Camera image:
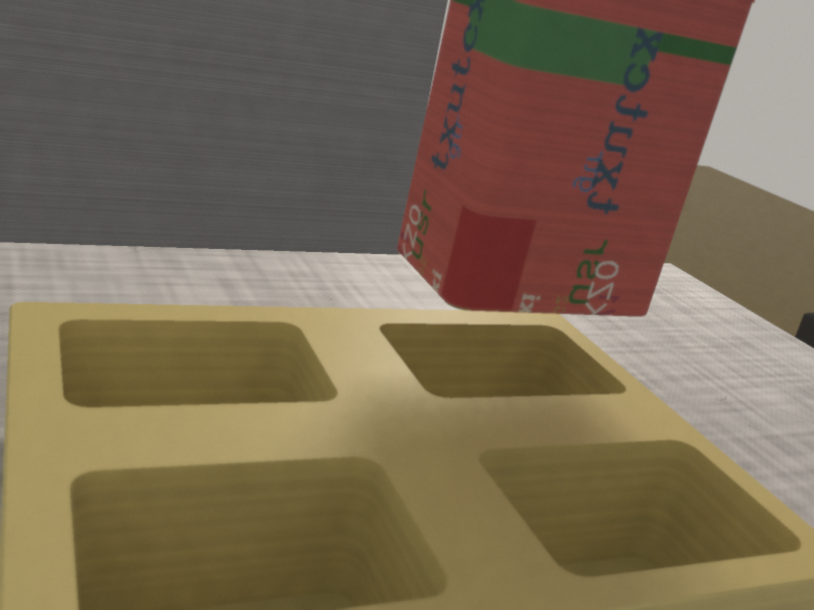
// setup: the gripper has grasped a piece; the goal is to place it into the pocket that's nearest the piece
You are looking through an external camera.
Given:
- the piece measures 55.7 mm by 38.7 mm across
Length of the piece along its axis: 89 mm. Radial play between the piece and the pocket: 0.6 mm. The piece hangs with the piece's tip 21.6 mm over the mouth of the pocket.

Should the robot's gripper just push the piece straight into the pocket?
Yes. It's lined up and straight, so guide it straight in.
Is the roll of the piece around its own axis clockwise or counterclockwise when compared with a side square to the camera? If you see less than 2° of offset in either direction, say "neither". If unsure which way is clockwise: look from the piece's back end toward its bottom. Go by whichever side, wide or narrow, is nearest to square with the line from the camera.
Counterclockwise
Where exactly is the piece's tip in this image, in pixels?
[519, 281]
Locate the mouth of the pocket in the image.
[501, 357]
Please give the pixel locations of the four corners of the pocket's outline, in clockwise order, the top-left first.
[373, 322], [555, 325], [633, 393], [431, 398]
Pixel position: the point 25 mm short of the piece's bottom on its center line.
[546, 186]
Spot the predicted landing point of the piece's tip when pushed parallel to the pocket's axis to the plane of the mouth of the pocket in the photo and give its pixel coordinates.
[500, 357]
